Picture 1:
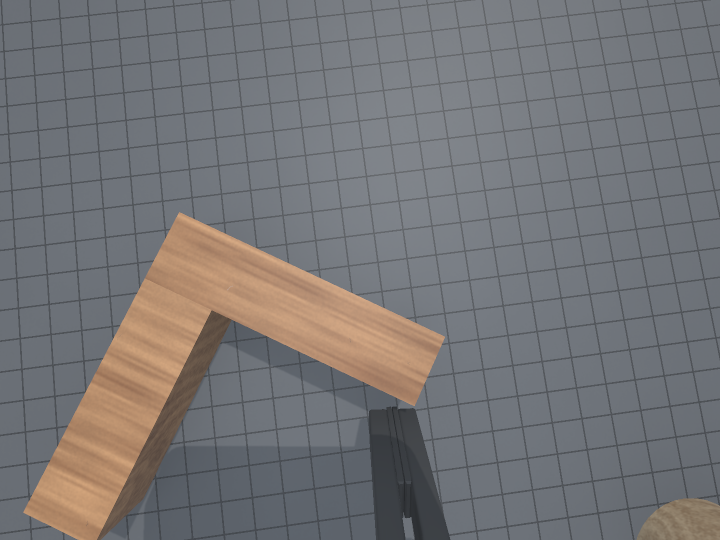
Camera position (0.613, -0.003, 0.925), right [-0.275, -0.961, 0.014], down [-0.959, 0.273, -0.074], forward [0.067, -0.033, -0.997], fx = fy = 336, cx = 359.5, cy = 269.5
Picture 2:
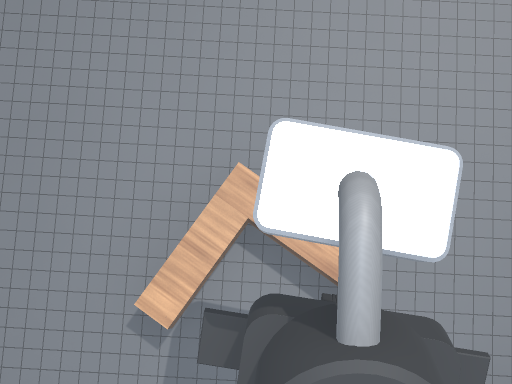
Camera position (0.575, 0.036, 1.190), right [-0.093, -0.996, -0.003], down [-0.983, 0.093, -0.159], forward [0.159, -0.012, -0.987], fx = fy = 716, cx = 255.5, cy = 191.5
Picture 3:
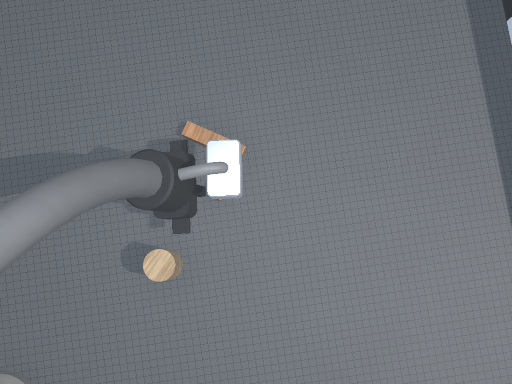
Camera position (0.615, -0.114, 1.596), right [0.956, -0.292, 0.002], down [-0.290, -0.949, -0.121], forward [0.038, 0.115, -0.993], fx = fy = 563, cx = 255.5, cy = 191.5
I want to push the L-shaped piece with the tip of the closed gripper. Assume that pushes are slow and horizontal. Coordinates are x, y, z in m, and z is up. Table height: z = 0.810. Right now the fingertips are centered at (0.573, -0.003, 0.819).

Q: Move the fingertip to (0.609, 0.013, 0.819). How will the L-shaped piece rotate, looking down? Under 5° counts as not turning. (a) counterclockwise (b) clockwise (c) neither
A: a

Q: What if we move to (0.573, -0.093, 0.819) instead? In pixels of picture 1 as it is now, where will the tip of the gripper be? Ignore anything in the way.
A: (666, 338)

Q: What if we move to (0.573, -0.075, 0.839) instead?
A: (673, 367)

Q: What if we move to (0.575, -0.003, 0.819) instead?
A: (390, 417)

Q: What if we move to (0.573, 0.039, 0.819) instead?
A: (259, 460)
